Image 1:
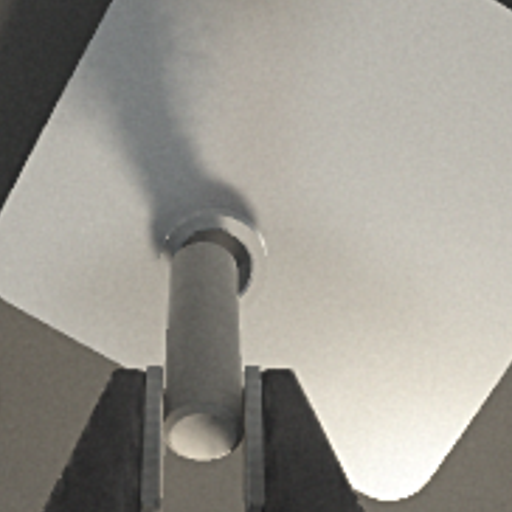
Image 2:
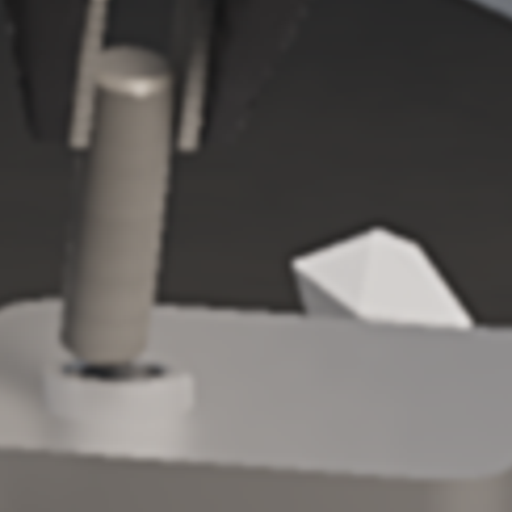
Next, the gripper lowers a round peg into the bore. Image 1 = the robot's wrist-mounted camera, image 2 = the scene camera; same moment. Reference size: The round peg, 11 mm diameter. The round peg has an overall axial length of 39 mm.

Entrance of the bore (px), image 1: [213, 267]
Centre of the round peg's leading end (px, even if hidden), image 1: [203, 266]
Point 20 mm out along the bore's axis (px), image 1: [207, 306]
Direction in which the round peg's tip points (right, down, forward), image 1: [0.03, -0.54, 0.84]
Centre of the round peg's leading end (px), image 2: [102, 348]
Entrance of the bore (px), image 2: [116, 369]
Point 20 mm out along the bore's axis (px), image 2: [115, 209]
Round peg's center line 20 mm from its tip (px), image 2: [117, 206]
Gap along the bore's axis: 2.5 mm
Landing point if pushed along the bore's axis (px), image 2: [103, 368]
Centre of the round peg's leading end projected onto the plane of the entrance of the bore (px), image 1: [203, 261]

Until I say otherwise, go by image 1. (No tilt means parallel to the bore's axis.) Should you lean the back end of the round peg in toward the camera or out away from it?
toward

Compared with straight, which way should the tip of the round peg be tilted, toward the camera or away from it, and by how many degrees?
Away from the camera, 18°

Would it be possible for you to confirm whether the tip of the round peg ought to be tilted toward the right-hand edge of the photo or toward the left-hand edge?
It ought to be tilted toward the right-hand edge.

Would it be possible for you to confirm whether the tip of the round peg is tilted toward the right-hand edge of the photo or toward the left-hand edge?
It is tilted toward the left-hand edge.

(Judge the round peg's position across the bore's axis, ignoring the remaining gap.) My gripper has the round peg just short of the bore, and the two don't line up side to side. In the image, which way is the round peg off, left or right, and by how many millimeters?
Left, 1.7 mm

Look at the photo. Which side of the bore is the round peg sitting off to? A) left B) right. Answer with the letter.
A

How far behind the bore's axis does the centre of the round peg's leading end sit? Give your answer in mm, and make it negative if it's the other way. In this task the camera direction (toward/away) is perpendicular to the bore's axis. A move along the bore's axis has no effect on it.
-0.7

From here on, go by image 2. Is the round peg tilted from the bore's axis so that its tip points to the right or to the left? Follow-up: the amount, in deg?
6° left

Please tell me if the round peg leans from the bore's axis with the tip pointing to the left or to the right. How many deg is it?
6° left
